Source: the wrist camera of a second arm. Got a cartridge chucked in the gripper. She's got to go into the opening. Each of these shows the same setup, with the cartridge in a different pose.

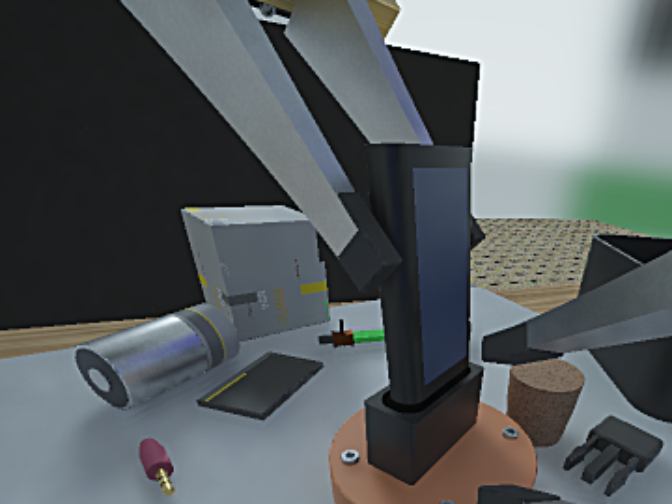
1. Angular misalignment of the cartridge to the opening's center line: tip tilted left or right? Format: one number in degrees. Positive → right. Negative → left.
5.2
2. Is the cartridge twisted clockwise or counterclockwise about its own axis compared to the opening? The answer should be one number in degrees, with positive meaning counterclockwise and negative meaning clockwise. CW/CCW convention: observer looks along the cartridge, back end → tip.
0.0
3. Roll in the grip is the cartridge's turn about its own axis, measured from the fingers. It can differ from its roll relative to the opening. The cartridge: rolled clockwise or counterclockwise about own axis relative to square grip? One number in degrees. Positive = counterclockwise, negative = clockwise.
0.0
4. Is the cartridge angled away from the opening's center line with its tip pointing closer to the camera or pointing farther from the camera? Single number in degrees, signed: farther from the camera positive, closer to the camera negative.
-3.1
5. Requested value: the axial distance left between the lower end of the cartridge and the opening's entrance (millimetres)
3.6

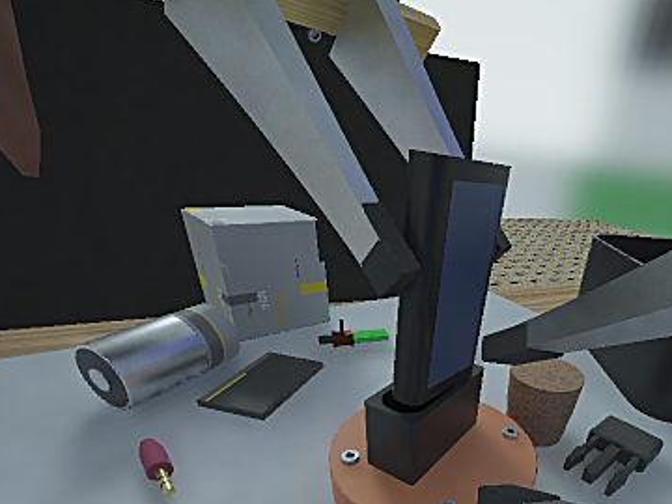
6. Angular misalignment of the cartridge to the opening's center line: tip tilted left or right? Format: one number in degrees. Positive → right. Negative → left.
-3.5
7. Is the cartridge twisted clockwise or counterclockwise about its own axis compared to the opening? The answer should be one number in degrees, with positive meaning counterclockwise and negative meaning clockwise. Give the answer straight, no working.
-3.2
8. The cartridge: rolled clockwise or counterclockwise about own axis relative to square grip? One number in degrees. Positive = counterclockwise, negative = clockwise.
3.0
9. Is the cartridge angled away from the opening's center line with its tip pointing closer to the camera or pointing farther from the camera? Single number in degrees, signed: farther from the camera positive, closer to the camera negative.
-1.7
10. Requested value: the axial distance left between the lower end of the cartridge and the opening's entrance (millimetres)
1.6

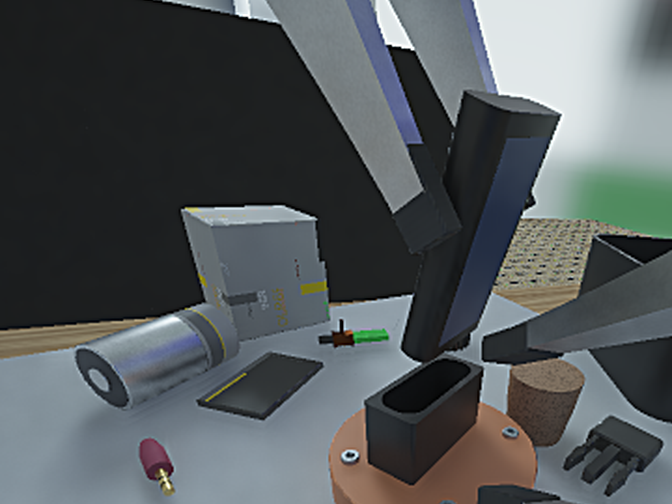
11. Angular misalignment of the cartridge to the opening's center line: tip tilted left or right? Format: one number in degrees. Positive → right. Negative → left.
-11.7
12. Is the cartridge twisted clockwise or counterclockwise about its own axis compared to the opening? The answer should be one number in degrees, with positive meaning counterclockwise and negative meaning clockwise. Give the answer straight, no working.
0.0
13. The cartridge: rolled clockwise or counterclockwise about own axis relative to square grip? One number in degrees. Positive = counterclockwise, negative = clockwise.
0.0
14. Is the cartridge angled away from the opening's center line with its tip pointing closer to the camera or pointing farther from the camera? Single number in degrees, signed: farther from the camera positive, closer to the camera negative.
11.2
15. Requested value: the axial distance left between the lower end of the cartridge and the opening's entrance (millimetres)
16.6

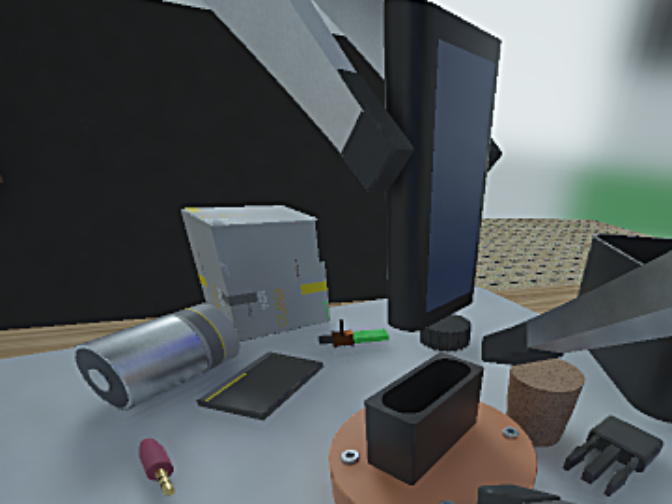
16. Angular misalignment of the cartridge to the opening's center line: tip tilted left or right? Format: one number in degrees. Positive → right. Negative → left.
0.0
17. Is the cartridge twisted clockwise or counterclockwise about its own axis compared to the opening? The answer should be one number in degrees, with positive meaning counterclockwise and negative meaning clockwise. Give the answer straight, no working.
0.0
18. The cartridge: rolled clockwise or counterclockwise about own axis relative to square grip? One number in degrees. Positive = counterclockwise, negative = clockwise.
0.0
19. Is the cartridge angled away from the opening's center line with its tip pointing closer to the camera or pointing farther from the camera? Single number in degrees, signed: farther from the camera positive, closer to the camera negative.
0.0
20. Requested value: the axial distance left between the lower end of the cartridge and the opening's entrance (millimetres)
27.5

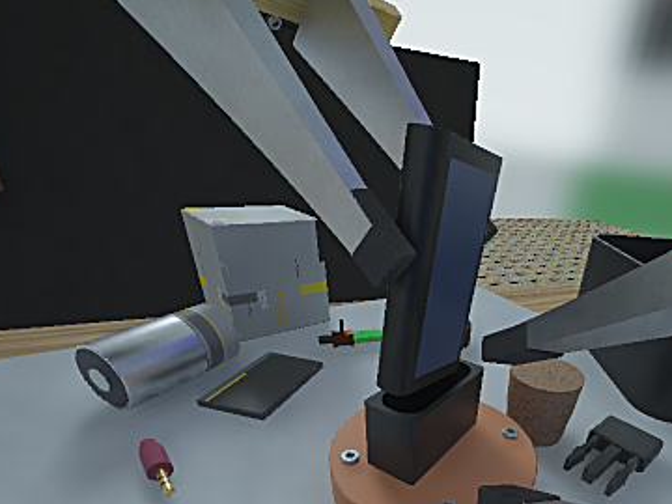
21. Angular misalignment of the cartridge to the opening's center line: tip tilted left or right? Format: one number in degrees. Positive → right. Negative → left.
-6.8
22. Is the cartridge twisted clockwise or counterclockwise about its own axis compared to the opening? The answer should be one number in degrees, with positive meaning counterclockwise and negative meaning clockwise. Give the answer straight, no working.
0.0
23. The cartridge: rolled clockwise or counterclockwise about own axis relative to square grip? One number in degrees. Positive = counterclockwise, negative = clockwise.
-0.6
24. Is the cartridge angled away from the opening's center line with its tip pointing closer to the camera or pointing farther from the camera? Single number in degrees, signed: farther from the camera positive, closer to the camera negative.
-6.4
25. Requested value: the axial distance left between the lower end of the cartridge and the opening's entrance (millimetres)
5.7

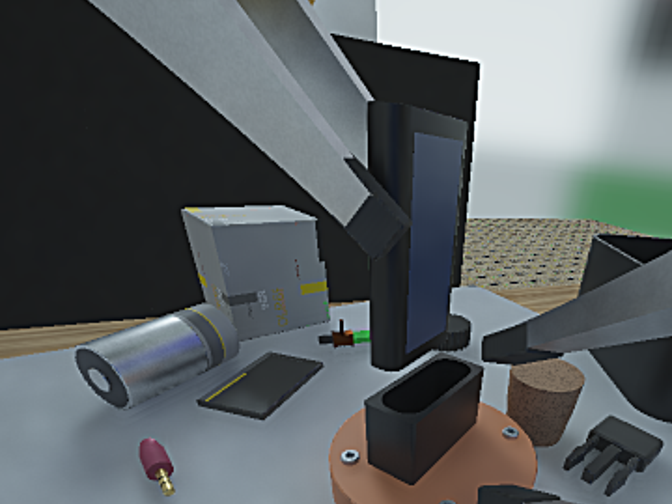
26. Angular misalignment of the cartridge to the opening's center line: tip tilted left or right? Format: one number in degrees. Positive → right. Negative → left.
-1.1
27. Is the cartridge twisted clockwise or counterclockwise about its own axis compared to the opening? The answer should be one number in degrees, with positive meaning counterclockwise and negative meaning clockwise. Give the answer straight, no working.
4.0
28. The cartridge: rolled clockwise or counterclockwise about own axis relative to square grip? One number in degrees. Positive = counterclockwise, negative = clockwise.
-12.8
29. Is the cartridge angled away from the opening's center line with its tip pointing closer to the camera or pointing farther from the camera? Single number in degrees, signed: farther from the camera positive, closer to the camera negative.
-1.7
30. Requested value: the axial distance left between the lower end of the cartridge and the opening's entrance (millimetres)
10.7

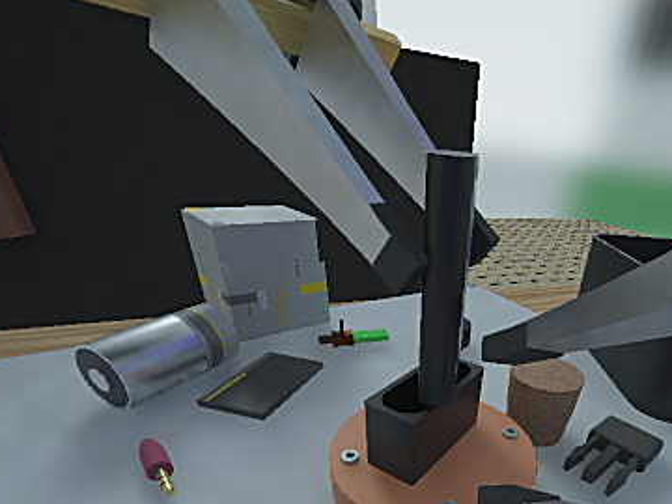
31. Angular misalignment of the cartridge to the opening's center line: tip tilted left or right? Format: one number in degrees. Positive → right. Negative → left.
0.0
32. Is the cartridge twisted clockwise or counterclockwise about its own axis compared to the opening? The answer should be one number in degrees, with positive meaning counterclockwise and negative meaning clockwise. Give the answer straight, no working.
26.5
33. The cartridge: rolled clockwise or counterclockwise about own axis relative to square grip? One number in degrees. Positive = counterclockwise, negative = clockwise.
26.5
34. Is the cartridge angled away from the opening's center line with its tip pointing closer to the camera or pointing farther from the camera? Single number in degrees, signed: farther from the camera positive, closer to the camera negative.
0.0
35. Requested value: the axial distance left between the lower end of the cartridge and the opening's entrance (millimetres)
2.4

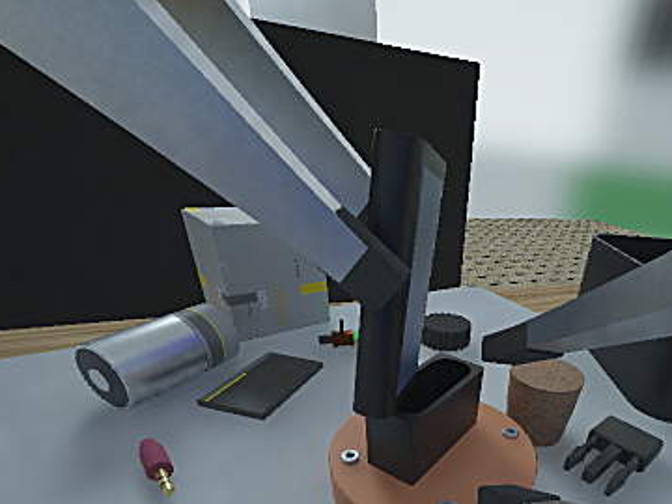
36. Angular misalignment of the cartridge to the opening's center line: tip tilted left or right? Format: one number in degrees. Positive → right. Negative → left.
-5.9
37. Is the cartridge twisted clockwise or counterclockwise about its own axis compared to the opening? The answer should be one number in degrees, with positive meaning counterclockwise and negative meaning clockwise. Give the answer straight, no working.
22.0
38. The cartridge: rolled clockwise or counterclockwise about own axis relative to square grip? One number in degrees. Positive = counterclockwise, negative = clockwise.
-7.2
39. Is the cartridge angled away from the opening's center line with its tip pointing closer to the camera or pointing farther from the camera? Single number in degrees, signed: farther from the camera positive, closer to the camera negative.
-9.1
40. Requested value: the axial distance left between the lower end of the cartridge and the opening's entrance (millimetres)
3.7
